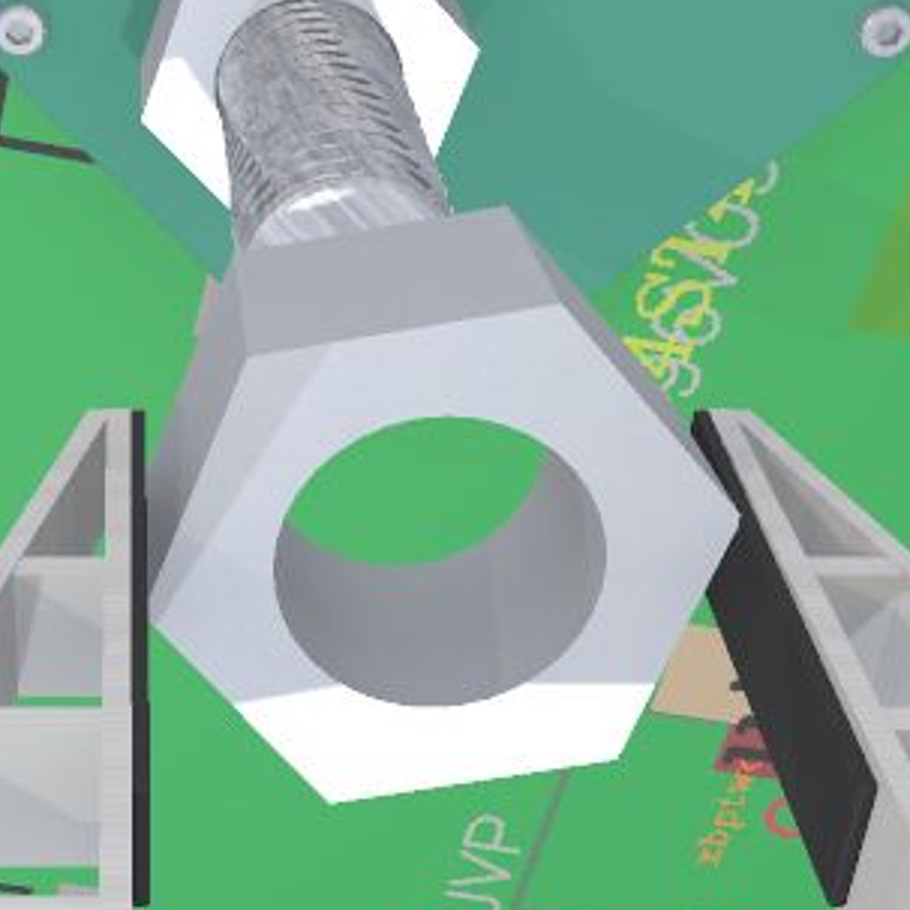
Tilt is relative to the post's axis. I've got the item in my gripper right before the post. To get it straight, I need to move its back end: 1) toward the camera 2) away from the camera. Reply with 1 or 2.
2

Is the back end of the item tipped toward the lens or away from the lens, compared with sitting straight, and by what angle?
Toward the lens, 5°

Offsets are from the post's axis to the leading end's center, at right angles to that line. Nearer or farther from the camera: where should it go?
farther
